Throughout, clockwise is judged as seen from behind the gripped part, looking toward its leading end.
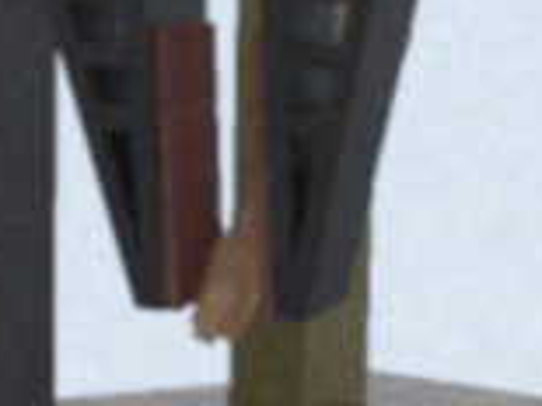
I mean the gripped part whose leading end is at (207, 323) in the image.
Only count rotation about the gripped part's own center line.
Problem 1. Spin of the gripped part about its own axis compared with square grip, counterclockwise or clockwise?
Counterclockwise

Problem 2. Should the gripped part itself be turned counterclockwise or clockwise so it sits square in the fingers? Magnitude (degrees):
Clockwise, 28.8°
